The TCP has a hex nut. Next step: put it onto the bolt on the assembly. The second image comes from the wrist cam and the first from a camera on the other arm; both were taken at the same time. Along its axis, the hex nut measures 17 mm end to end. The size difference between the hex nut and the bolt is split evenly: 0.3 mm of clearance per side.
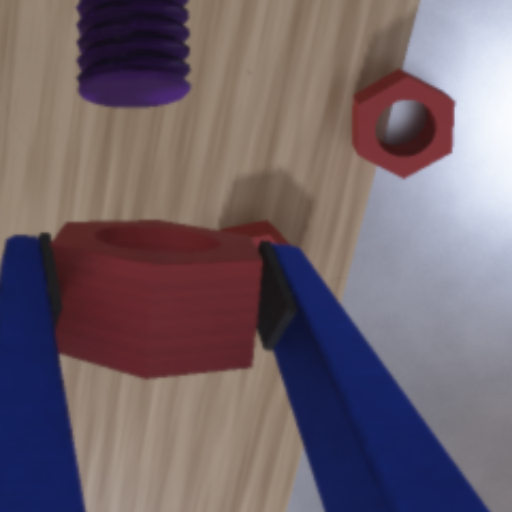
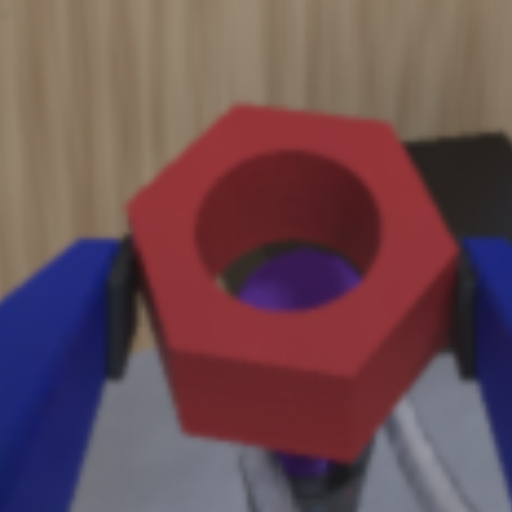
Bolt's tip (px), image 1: [134, 94]
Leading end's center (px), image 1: [156, 238]
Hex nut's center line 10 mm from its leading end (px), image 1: [152, 298]
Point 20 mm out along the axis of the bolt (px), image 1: [135, 209]
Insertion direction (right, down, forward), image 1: [0.00, -0.99, 0.17]
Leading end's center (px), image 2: [292, 315]
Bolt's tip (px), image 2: [305, 321]
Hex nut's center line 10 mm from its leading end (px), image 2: [290, 264]
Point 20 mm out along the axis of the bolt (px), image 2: [306, 280]
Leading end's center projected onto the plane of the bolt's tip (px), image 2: [293, 364]
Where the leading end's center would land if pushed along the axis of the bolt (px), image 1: [153, 85]

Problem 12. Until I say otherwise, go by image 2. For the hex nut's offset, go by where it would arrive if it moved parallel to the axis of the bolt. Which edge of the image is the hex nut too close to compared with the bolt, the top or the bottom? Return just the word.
bottom

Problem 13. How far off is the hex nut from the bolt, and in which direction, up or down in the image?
5.4 mm down

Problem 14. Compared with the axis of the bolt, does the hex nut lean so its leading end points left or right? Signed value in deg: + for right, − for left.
1

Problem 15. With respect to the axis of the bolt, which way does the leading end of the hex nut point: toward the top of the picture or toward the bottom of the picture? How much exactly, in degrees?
18 deg down

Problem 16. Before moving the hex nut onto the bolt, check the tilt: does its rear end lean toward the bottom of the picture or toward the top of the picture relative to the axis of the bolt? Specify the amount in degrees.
18 deg up
